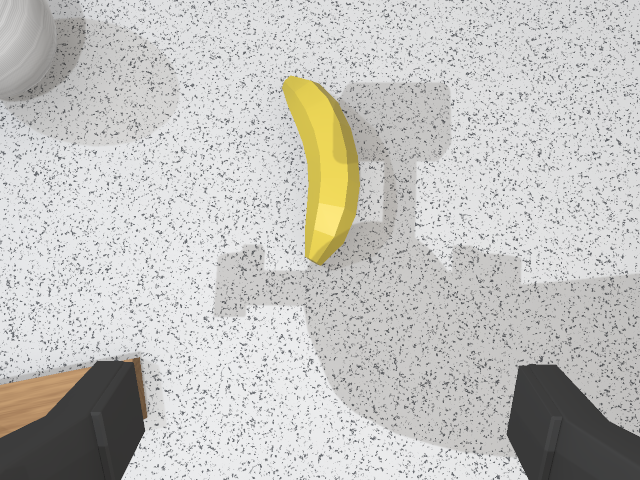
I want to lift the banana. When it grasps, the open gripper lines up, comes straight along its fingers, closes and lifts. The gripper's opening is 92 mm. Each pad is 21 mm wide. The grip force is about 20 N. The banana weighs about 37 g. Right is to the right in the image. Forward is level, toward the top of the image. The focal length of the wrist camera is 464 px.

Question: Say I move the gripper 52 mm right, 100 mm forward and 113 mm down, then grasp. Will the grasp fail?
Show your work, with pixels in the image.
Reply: Open fingertips: (336, 162) and (513, 162)
Their height above the table: 16 mm
Way in: a finger hits the banana at (328, 187).
Answer: Yes.

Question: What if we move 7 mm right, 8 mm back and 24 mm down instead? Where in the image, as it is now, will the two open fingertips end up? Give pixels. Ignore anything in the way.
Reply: (193, 410) and (503, 413)

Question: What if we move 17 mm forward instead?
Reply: (144, 326) and (507, 328)
